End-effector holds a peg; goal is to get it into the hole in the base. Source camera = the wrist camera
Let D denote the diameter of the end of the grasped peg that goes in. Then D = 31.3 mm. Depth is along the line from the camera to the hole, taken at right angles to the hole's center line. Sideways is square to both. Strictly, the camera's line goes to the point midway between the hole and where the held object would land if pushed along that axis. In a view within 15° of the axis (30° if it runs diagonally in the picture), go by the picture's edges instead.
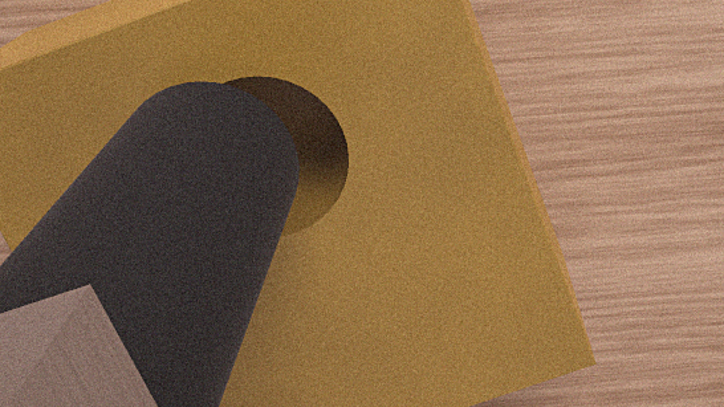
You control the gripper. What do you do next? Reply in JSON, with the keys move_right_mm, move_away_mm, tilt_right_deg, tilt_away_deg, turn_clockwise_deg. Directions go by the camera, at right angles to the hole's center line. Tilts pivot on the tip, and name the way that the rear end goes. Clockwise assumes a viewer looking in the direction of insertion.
{"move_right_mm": 7.9, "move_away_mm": 0.5, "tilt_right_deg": 1, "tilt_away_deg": -3, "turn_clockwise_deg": 0}
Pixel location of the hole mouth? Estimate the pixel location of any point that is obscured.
x=261, y=159
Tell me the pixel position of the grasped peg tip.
x=212, y=161
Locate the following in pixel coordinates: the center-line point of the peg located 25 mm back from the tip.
x=171, y=231
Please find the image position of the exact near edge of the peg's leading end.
x=242, y=96
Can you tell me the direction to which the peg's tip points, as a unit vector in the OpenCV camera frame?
[0.01, -0.32, 0.95]
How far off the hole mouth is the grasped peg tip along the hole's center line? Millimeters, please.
10.6 mm
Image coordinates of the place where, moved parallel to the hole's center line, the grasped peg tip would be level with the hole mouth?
x=223, y=139
